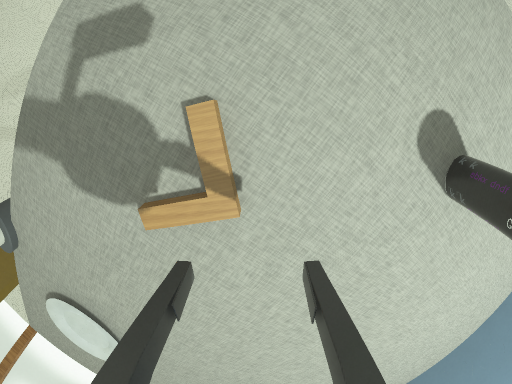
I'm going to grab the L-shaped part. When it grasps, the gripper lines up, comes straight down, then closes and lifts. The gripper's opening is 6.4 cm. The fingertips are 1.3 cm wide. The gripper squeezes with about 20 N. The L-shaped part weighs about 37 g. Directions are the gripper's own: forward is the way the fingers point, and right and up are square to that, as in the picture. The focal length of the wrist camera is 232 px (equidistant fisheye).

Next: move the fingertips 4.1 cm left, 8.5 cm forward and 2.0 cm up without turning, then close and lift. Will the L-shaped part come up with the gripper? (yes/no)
yes

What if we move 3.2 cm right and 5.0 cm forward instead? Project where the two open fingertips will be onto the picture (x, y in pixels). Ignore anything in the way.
(250, 228) and (333, 226)

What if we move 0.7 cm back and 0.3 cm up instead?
(188, 273) and (305, 273)

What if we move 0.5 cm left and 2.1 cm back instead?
(174, 293) and (298, 296)

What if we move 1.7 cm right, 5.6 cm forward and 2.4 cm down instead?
(233, 250) and (310, 249)

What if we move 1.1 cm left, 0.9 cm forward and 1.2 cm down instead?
(183, 273) and (281, 275)

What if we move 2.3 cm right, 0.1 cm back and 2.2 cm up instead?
(228, 240) and (347, 236)

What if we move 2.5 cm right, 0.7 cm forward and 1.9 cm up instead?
(232, 236) and (344, 233)

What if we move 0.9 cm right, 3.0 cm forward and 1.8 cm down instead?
(219, 262) and (307, 261)
